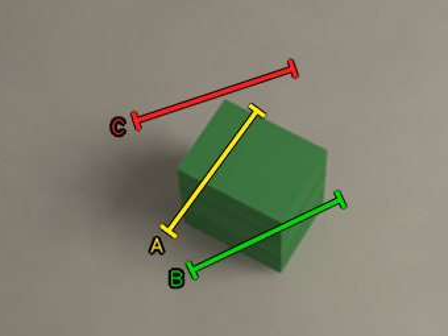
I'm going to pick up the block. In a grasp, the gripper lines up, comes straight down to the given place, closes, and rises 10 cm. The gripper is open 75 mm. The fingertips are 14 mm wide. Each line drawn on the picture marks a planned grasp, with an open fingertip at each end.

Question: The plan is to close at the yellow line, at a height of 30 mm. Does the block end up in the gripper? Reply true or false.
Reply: true
